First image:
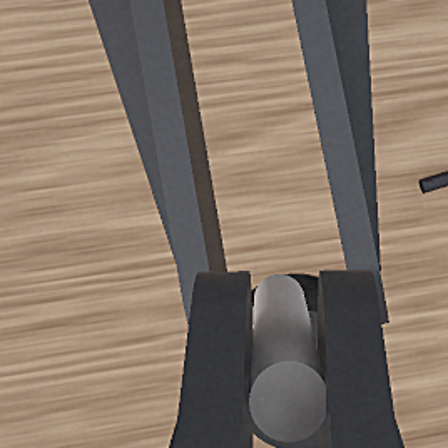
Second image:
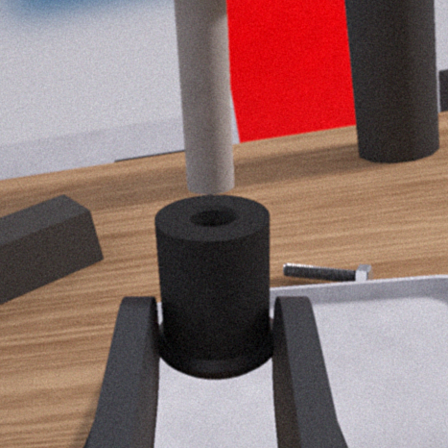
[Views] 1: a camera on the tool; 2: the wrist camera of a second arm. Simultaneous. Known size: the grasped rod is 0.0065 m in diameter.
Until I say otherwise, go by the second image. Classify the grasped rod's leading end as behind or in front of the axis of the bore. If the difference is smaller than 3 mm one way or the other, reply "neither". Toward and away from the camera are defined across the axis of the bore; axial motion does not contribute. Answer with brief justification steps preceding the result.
The second image: leading end at (210, 186), bore at (212, 215)
The first image: leading end at (279, 299), bore at (299, 380)
Let g be the gap along the axis, d the offset away from the second image's camera, and s the offset to the right in the second image
s ≈ 0.0 mm
In the second image it looks 4.1 mm out along the axis: 0.92 g + 0.4 d = 4.1
In the first image it looks -10.1 mm out along the axis: 0.24 g + 0.96 d + 0.13 s = -10.1
Solving: g = 10.1 mm, d = -13.1 mm
=> In front

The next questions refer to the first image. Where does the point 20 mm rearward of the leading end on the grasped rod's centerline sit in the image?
(282, 331)

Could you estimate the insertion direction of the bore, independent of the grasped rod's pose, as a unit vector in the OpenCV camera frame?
[-0.01, 0.07, 1.00]

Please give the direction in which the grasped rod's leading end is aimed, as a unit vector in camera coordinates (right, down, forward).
[-0.02, 0.07, 1.00]

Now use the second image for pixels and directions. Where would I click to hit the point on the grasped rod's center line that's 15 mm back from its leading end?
(204, 76)

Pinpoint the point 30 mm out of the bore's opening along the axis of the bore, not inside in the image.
(204, 27)

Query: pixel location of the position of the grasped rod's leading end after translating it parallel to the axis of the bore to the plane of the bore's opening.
(213, 251)

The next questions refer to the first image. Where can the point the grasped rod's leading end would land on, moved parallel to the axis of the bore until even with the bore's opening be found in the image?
(279, 286)
